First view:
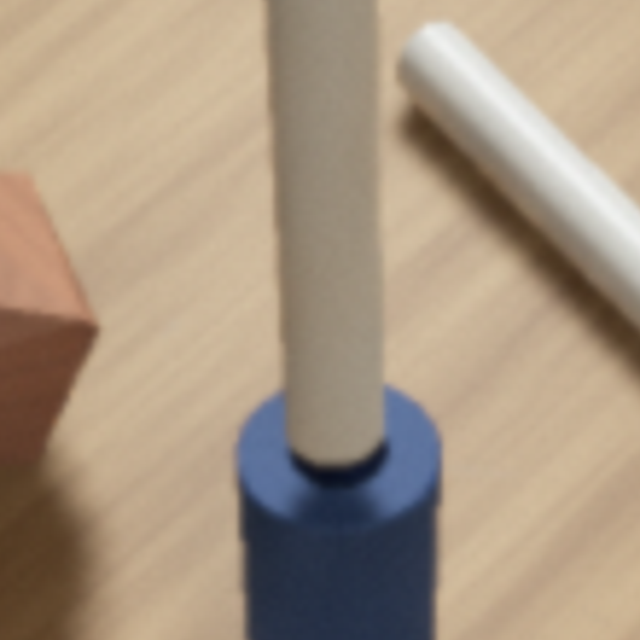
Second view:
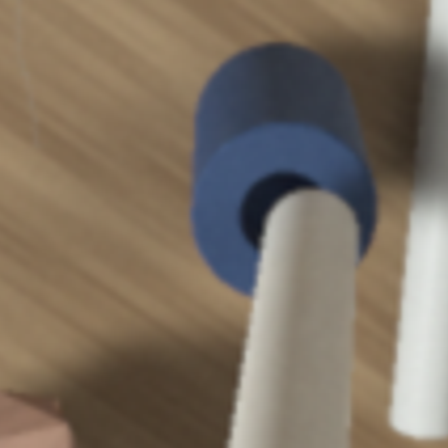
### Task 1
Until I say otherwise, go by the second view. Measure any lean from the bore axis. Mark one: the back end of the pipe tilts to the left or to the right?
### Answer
left
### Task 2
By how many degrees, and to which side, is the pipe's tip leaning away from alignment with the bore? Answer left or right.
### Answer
5 degrees, right
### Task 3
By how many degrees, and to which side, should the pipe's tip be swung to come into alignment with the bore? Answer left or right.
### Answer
5 degrees, left
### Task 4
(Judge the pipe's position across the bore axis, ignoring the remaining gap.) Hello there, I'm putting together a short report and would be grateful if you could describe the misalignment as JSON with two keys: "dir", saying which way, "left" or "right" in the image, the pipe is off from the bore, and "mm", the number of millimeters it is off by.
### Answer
{"dir": "right", "mm": 3}
